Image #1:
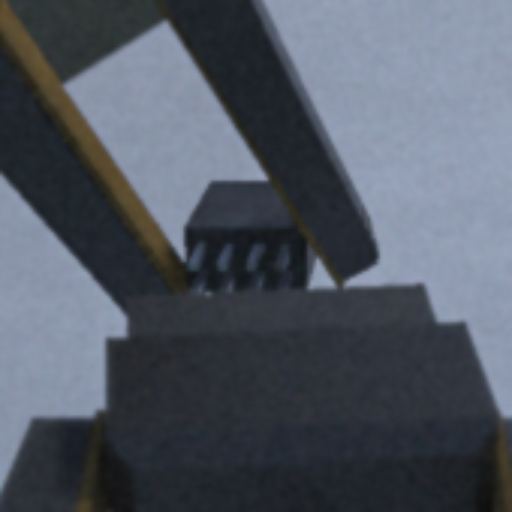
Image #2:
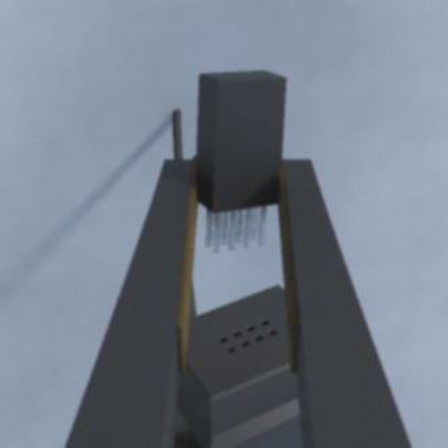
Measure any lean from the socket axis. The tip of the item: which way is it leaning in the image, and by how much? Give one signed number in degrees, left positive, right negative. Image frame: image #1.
9°

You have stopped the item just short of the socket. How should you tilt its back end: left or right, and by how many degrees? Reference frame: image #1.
Left, 9°

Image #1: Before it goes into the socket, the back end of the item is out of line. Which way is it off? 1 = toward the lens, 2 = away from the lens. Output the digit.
2

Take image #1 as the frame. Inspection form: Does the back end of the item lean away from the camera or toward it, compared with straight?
The back end leans 12° away from the camera.

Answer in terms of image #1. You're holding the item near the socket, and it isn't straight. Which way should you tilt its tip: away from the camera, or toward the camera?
away

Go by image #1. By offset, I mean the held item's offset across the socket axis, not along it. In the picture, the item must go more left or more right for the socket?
More right
